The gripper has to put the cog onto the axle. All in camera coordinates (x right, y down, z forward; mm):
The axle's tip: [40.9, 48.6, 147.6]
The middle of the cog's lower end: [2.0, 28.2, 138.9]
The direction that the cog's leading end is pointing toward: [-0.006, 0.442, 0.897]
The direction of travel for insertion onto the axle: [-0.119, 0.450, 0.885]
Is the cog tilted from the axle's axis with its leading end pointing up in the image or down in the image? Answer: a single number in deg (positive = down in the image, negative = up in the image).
-1
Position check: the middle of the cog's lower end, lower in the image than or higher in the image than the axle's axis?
Higher
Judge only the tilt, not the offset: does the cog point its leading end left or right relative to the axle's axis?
Right
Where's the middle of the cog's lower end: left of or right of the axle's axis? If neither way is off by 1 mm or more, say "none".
Left
